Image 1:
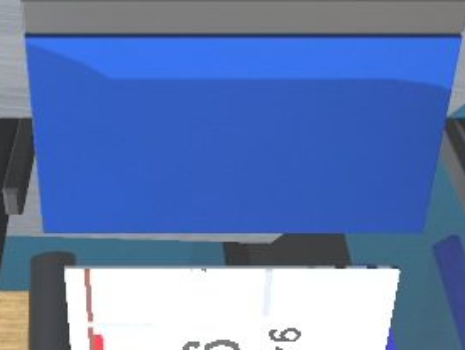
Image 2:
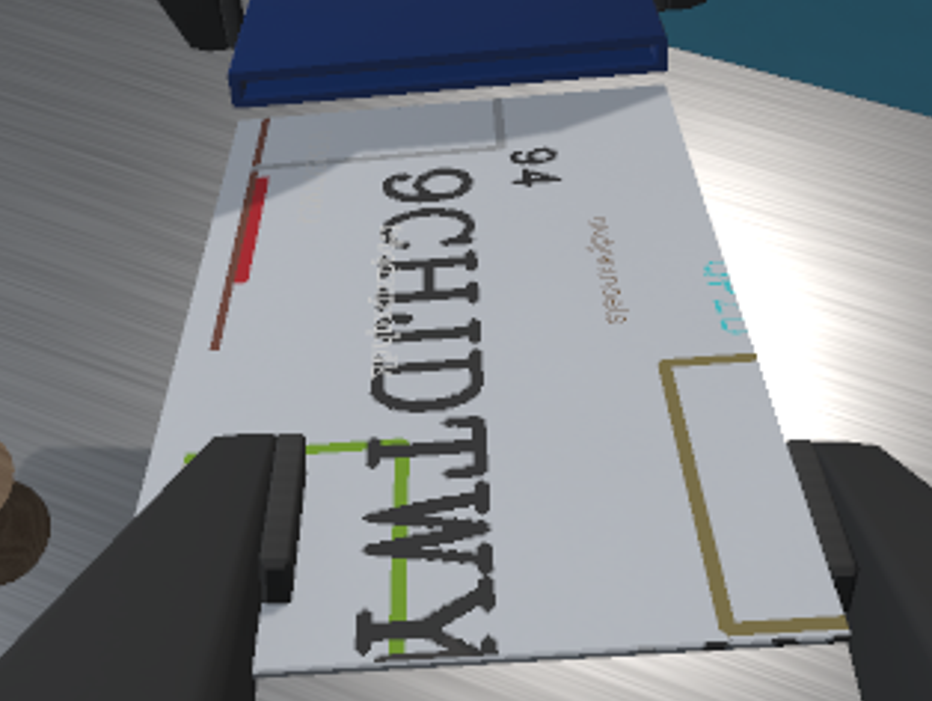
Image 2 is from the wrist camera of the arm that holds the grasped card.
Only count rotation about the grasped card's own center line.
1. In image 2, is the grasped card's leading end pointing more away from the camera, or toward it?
Away
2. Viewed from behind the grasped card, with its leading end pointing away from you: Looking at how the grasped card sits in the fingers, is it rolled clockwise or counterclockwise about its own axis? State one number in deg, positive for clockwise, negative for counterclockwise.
-6
